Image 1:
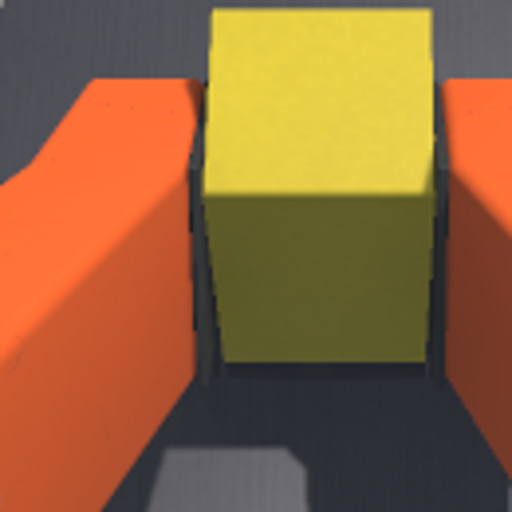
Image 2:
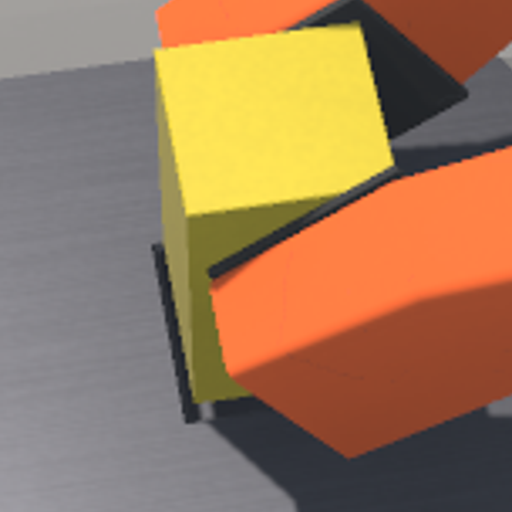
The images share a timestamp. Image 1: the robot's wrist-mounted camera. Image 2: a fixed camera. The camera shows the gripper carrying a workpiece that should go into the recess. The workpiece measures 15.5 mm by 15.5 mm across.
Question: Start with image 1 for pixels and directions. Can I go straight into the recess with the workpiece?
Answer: Yes. It's lined up and straight, so guide it straight in.

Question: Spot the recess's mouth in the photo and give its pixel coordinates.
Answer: (325, 282)

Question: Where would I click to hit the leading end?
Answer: (325, 275)

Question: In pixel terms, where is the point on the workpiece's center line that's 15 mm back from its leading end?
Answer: (322, 172)

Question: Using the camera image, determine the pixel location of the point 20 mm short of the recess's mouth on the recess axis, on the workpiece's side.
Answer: (321, 142)

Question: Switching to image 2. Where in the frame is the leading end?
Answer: (276, 308)

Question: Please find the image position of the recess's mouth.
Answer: (276, 316)

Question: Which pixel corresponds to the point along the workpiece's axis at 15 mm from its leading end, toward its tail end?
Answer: (275, 192)

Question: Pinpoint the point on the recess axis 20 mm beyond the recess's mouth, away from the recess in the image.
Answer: (275, 160)

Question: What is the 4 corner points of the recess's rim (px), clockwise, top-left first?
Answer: (158, 248), (359, 219), (398, 386), (190, 418)

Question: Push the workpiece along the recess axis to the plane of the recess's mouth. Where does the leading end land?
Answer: (276, 316)

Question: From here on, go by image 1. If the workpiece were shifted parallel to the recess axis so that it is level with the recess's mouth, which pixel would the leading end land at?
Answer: (325, 282)

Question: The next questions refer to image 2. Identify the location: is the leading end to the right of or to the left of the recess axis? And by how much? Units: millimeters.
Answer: 0.0 mm
